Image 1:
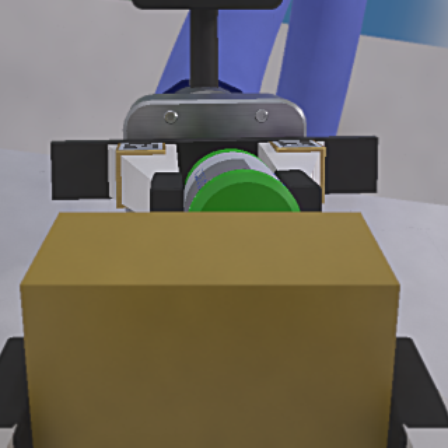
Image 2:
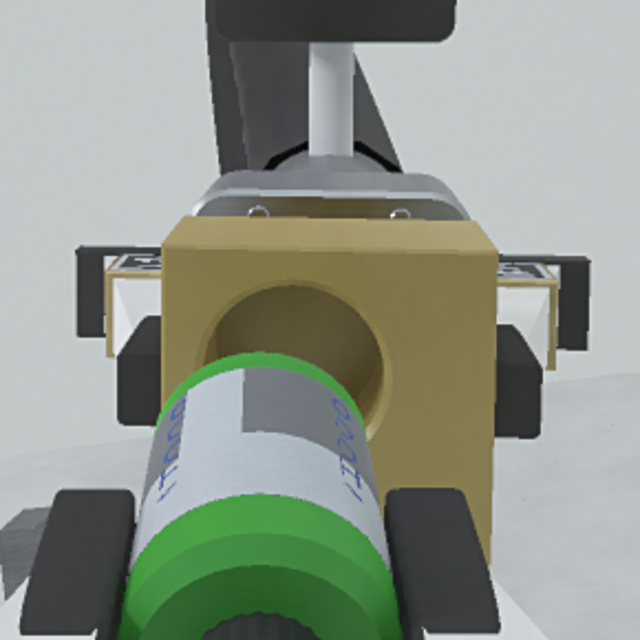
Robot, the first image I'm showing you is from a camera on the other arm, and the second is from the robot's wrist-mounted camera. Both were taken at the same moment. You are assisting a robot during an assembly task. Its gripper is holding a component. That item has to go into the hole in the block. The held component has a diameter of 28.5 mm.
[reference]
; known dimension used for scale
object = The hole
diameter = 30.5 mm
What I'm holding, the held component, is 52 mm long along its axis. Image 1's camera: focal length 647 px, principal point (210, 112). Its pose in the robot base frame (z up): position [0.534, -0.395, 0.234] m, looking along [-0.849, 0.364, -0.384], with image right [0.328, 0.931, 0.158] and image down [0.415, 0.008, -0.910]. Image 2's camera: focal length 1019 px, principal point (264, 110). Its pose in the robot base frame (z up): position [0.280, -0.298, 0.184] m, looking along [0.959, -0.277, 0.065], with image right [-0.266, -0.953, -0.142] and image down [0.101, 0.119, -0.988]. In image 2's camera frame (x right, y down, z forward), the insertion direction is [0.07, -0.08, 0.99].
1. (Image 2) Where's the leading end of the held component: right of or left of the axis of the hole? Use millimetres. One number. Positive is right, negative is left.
-3.4

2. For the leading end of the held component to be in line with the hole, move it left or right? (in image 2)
right

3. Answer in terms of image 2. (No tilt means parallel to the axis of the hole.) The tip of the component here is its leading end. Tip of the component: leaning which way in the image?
Left

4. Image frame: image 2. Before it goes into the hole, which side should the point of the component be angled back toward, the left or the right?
It should be angled back toward the right.

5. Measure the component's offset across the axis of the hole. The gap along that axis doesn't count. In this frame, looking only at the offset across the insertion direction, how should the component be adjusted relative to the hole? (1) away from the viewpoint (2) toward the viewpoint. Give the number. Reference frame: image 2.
1

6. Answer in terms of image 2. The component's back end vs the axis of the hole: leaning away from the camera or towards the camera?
away
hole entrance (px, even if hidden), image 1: (238, 314)
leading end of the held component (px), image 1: (246, 232)
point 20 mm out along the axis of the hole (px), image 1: (234, 264)
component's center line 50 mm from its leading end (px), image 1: (226, 187)
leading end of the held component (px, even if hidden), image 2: (260, 441)
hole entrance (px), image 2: (292, 376)
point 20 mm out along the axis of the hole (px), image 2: (287, 423)
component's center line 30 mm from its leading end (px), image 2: (260, 598)
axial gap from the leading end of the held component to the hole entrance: 32.1 mm
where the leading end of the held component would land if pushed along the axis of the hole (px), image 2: (274, 364)
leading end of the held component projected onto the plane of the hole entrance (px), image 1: (255, 305)

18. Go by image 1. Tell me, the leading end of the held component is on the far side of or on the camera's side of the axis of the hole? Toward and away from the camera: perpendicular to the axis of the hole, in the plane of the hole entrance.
camera's side

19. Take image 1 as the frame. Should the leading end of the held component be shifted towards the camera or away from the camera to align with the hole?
away
